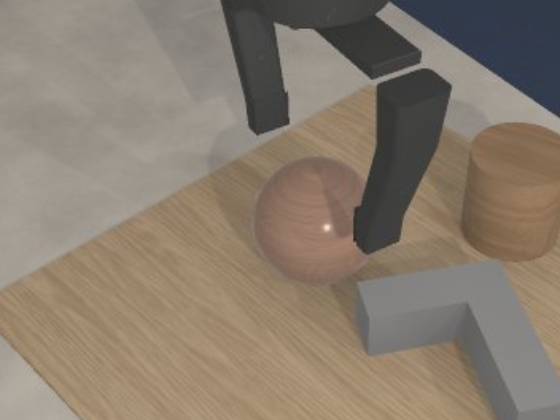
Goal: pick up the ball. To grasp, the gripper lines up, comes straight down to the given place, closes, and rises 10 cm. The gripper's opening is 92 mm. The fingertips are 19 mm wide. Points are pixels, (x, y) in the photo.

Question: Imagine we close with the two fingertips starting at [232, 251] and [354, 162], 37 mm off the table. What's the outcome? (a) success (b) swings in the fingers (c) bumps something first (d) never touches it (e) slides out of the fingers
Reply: a
